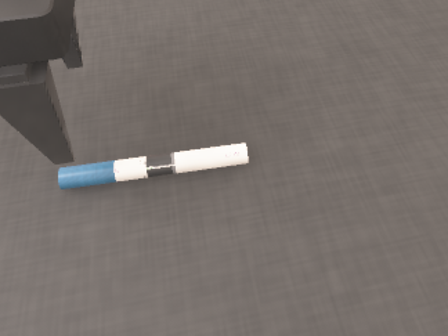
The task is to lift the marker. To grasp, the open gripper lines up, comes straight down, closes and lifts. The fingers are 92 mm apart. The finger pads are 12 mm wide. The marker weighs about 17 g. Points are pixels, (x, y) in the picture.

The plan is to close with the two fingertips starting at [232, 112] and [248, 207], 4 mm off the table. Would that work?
Yes.
